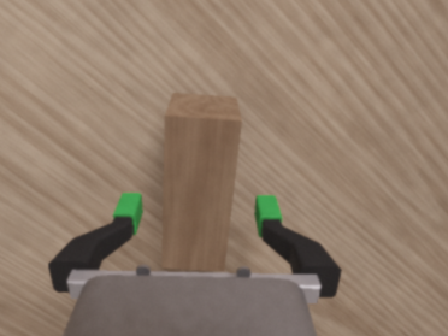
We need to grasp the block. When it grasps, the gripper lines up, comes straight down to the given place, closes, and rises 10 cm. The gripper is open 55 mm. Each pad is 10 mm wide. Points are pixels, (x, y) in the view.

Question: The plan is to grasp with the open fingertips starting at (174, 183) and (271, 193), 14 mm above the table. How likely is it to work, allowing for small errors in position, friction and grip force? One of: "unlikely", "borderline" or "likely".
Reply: unlikely
